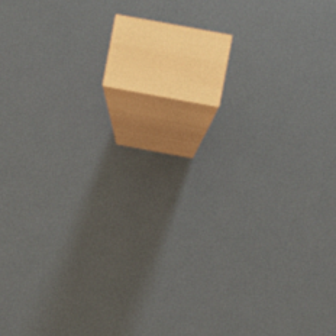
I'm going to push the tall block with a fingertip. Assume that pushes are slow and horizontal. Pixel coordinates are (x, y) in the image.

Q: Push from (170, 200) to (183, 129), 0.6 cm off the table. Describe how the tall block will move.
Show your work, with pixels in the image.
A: In the image, it goes mostly up.
The center of mass is at (162, 101). Projected to the push's height, it's at (159, 125).
The push's line passes right of the center of mass.
Pushing up, right of the center of mass, turns it counterclockwise.
Answer: It slides, and turns counterclockwise by about 30° (seen from above).
